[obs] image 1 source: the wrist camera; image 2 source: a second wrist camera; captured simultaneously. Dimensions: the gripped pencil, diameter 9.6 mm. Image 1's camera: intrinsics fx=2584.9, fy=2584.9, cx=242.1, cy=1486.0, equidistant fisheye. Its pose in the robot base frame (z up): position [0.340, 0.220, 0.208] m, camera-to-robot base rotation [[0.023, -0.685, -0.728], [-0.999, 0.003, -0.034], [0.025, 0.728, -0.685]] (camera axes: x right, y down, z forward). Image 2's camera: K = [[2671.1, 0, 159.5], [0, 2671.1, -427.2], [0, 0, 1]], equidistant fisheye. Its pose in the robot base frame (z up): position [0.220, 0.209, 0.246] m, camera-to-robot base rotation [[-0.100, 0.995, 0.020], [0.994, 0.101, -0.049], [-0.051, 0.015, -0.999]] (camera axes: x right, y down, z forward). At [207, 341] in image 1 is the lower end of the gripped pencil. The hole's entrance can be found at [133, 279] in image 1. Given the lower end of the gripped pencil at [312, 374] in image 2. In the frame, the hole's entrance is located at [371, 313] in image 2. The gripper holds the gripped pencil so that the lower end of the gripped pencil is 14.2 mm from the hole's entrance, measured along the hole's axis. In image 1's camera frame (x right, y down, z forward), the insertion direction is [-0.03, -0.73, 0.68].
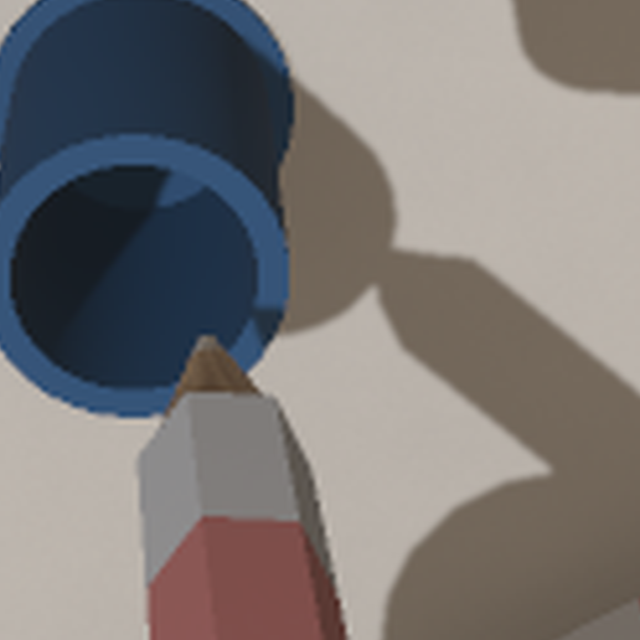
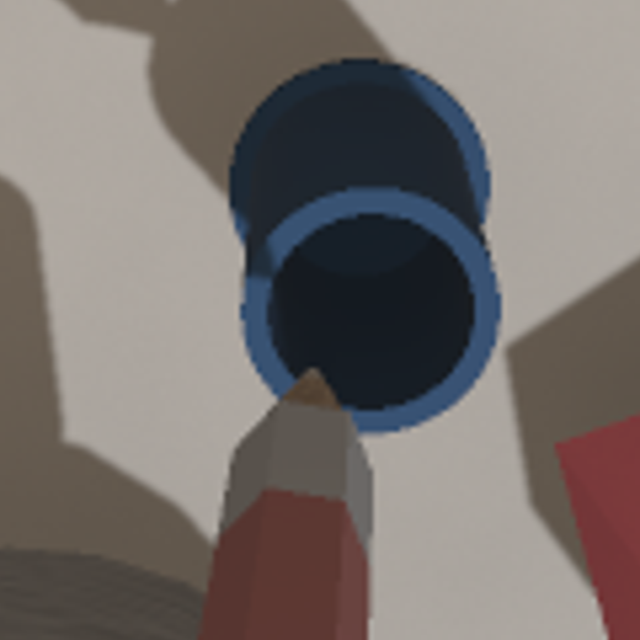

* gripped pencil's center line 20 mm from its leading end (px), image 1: [225, 469]
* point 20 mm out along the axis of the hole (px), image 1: [130, 391]
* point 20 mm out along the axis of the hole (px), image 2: [378, 392]
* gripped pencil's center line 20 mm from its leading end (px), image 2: [302, 467]
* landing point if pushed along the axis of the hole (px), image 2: [311, 319]
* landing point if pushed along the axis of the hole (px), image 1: [204, 265]
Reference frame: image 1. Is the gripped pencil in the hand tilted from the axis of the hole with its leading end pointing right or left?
left
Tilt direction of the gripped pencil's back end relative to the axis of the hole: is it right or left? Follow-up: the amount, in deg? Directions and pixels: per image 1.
2.0° right
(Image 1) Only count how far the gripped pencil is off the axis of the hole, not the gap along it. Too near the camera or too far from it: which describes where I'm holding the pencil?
Too near the camera.
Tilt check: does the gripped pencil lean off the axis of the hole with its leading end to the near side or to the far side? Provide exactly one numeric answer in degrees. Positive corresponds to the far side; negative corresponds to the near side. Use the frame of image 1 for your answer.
+0.6
